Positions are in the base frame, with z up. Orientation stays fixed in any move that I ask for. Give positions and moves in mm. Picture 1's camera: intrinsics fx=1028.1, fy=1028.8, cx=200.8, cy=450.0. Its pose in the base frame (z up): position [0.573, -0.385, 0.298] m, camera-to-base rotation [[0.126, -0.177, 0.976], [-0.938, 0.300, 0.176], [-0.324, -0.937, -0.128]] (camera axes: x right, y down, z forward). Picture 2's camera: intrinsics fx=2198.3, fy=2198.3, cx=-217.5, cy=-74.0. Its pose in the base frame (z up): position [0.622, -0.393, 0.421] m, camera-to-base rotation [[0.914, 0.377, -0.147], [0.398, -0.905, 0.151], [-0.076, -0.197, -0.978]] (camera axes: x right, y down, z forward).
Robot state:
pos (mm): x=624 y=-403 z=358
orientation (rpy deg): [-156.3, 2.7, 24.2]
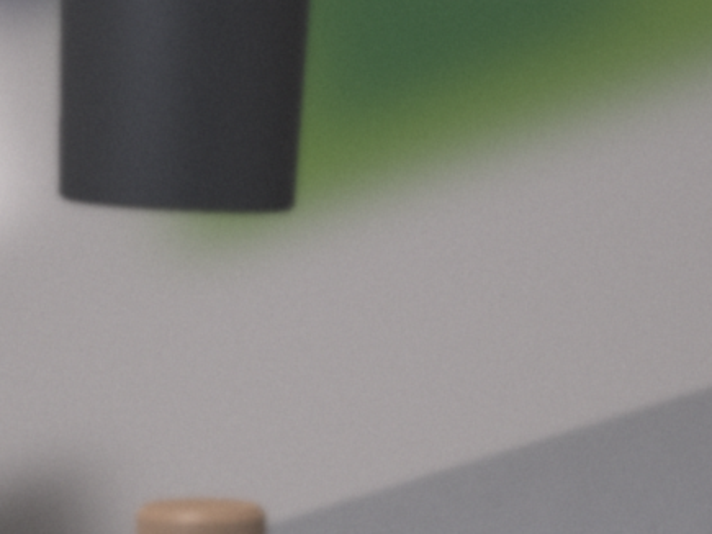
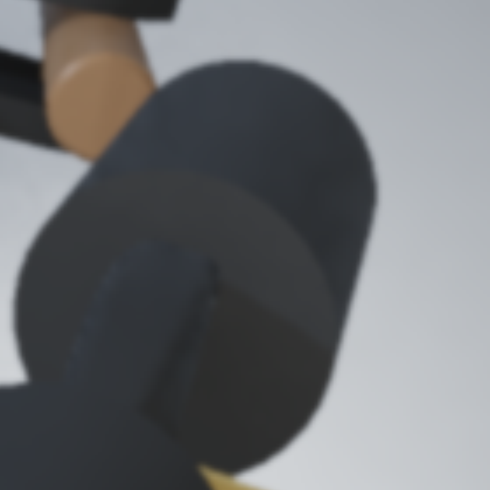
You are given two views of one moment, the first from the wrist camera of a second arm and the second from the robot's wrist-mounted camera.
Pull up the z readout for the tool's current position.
358
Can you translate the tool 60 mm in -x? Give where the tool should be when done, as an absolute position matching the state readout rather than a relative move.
x=564 y=-403 z=358
